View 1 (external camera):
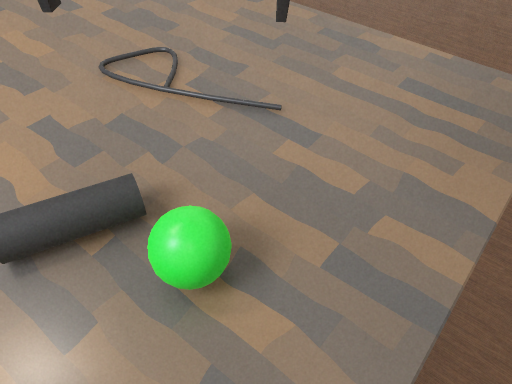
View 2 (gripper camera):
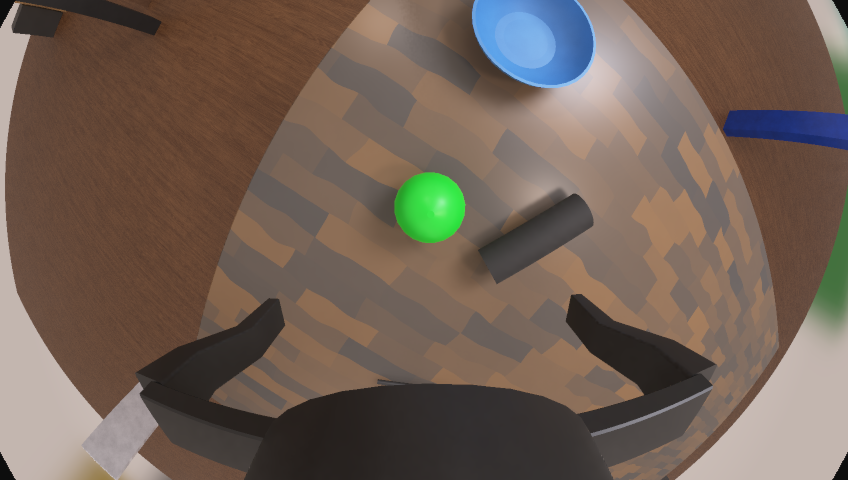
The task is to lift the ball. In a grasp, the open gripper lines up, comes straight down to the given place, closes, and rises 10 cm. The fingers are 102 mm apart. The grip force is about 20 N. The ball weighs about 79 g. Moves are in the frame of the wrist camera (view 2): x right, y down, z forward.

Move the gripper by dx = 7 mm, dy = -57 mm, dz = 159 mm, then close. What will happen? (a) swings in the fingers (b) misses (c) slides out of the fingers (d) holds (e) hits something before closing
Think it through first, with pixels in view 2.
Open fingertips: (373, 204) and (490, 203)
Their height above the table: 40 mm
Way in: clear.
The fingers overlap it by 23 mm from their tips.
Width at the pads: 60 mm
Once gripped, the pads press on it about 10° from head-on.
Weight: about 79 g
Center of mass: (429, 207), 5 mm horizontally from the middle of where it's gripped
The pads can hold that.
Answer: d
